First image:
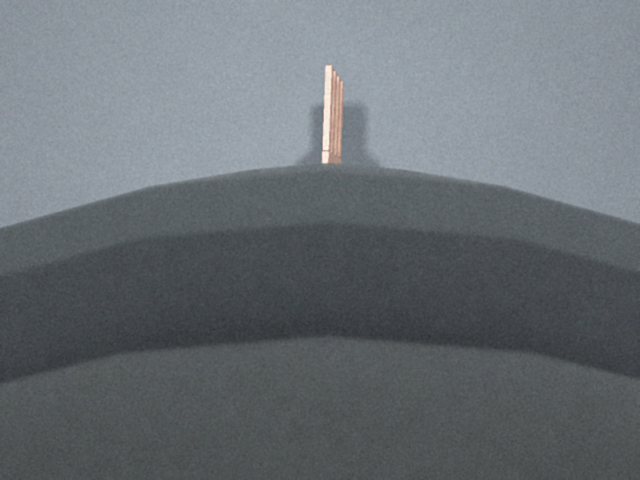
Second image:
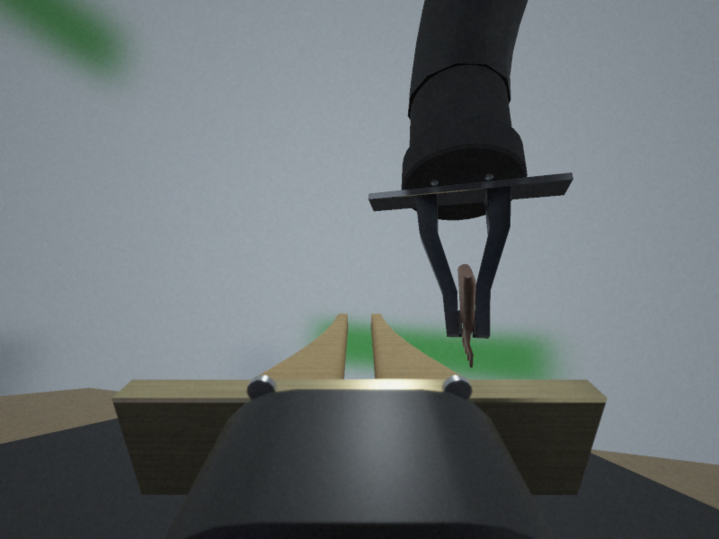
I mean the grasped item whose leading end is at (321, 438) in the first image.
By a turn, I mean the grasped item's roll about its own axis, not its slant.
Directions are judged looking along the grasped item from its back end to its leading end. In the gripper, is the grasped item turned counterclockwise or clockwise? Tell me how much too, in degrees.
clockwise, 15.0°
